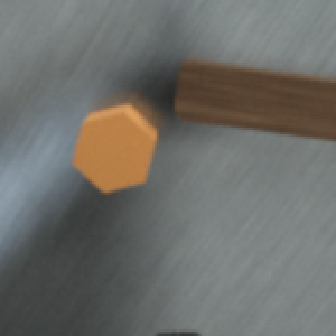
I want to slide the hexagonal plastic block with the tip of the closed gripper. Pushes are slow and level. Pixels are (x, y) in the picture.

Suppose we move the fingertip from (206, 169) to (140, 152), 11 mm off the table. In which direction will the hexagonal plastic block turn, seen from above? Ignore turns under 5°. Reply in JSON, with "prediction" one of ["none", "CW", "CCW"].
{"prediction": "none"}
